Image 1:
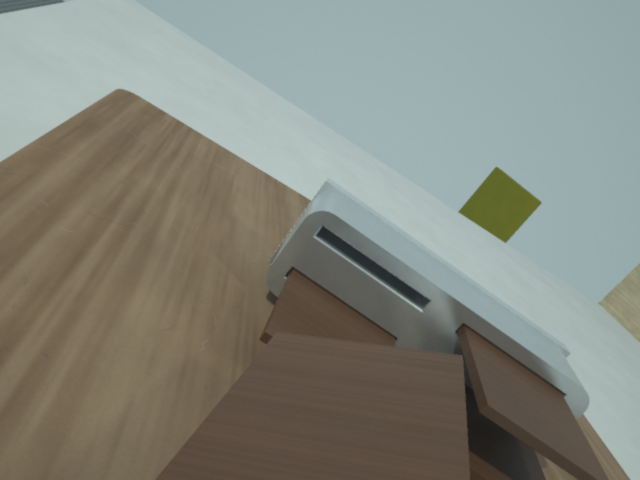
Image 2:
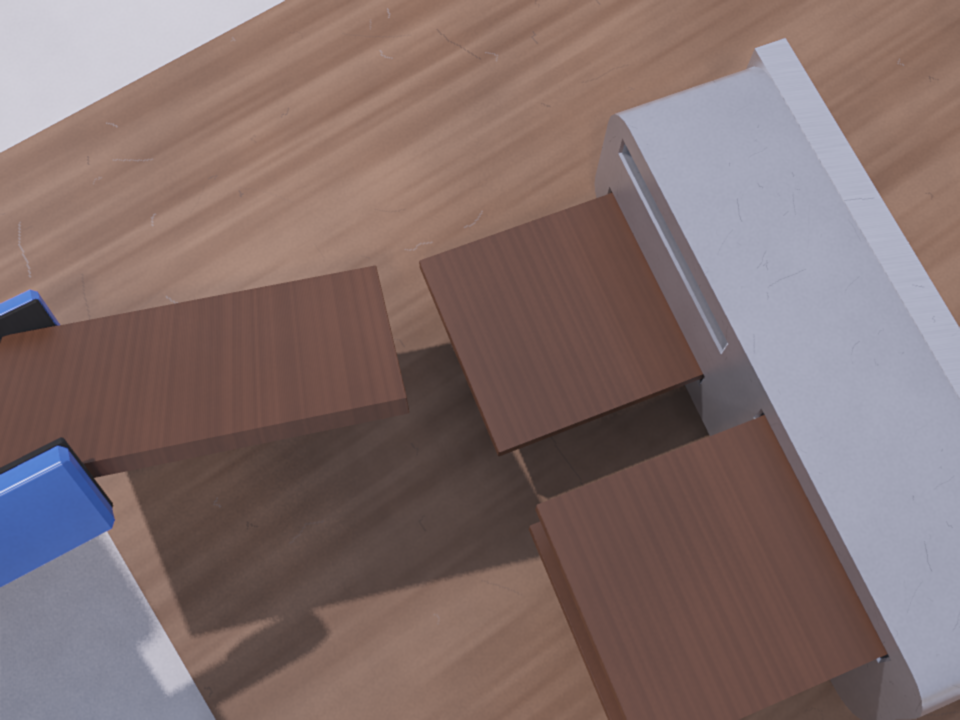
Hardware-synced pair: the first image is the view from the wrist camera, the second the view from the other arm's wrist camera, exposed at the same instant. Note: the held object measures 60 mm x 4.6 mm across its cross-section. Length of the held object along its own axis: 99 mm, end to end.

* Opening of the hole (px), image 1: [373, 269]
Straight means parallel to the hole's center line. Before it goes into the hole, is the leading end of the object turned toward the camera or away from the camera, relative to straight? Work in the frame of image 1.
away
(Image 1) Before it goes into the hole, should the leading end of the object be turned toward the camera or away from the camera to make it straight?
toward
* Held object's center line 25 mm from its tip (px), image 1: [351, 387]
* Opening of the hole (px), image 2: [670, 243]
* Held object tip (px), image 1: [365, 349]
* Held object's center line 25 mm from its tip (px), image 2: [291, 352]
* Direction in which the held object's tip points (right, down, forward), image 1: [0.24, -0.22, 0.95]
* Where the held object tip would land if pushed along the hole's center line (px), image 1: [371, 263]
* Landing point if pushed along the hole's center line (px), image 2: [667, 233]
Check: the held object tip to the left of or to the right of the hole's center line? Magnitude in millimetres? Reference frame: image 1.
1 mm left
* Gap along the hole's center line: 76 mm
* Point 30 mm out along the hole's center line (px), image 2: [564, 282]
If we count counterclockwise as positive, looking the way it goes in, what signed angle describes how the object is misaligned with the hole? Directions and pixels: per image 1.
34°
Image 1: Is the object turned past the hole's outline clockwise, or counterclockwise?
counterclockwise
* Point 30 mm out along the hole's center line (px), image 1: [372, 296]
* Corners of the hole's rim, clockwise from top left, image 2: [623, 141], [726, 342], [720, 351], [619, 153]
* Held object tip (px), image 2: [391, 332]
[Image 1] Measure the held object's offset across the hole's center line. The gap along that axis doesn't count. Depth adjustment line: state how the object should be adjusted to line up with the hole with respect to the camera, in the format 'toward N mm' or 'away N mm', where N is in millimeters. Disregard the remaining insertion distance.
away 3 mm
